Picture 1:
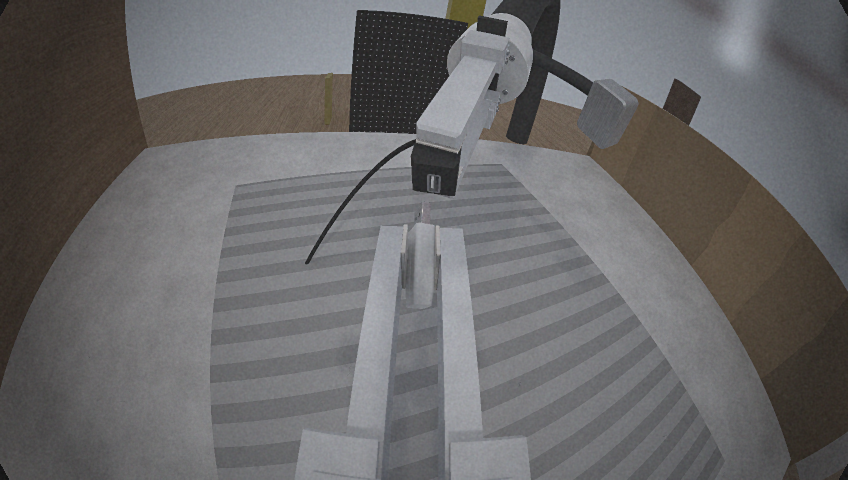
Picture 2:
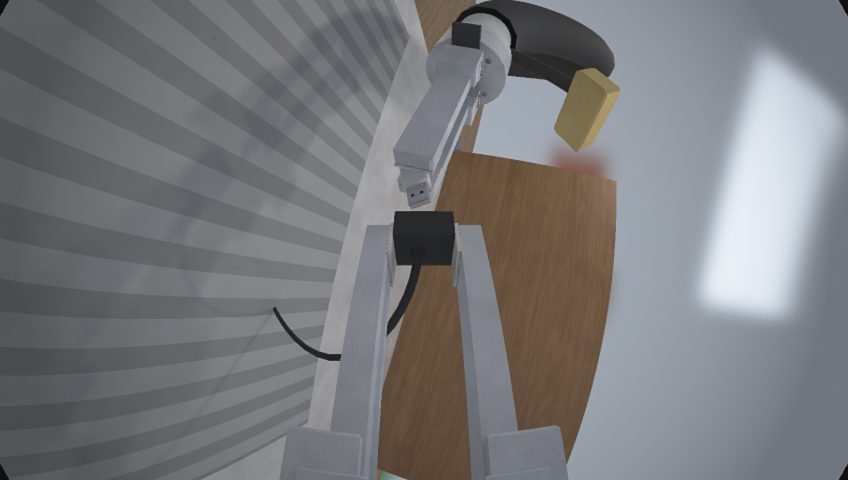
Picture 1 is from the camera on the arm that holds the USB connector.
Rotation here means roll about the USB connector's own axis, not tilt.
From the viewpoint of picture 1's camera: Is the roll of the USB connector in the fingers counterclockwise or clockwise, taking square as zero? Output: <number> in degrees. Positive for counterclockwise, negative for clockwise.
-19
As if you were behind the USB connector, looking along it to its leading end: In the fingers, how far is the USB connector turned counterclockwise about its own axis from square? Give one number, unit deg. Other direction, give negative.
-19
